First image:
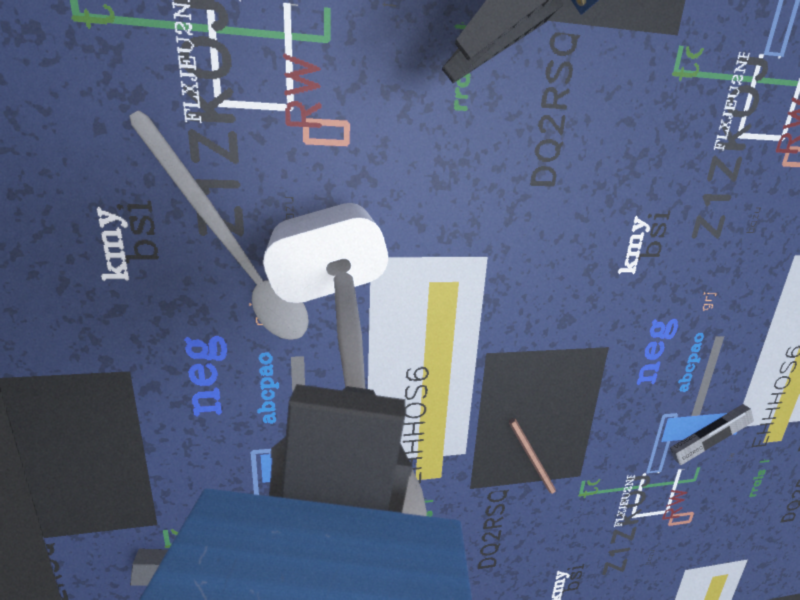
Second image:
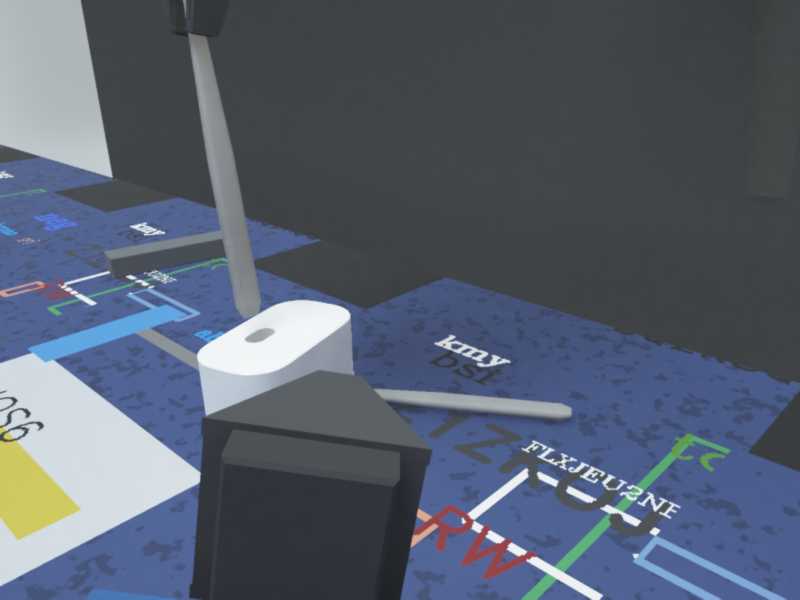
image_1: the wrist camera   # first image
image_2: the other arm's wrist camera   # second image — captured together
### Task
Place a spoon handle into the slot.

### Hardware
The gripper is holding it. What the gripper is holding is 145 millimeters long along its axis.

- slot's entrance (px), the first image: (338, 267)
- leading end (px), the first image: (343, 274)
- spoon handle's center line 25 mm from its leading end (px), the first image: (345, 301)
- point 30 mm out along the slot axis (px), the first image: (343, 286)
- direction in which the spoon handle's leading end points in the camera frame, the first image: [-0.17, -0.50, 0.85]
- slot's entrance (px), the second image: (260, 335)
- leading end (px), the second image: (250, 316)
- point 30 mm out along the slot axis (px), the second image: (251, 251)
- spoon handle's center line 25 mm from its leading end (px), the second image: (236, 243)
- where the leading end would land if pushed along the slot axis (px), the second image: (253, 335)
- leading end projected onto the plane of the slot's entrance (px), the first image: (342, 270)
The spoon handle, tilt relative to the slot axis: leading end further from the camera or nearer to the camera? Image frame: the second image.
nearer
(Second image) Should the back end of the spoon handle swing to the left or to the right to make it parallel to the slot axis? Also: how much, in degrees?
4.3 deg right
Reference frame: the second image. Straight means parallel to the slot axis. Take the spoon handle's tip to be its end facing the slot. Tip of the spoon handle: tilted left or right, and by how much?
Right by 4.3°
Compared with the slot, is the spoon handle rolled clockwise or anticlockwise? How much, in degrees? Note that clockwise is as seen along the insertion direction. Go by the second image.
14.9 deg clockwise
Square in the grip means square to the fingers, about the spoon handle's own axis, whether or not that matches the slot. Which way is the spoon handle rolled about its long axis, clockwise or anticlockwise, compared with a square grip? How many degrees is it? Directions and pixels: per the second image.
8.3 deg anticlockwise
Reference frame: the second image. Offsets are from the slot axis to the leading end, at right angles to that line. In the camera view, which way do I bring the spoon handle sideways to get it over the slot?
To the right
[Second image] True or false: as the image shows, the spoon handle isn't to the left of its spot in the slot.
False
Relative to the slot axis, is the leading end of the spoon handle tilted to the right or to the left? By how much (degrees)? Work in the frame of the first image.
3.4 deg right
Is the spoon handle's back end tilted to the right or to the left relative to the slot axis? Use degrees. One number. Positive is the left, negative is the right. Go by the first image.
3.4
